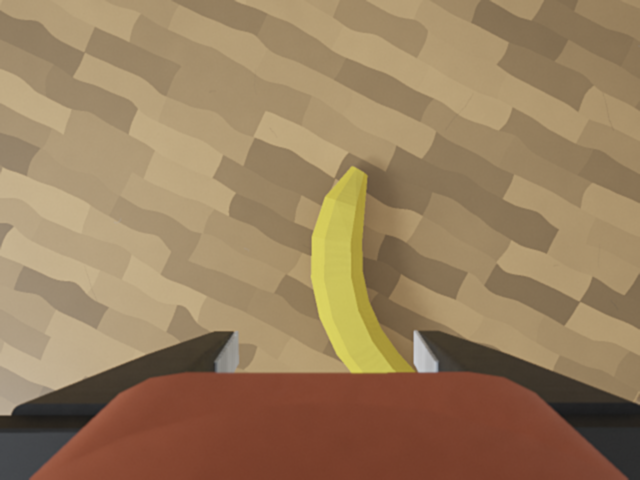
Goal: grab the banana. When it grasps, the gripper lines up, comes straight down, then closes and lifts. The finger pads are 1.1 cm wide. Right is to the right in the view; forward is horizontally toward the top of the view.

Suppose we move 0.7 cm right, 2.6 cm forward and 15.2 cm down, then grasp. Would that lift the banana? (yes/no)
yes
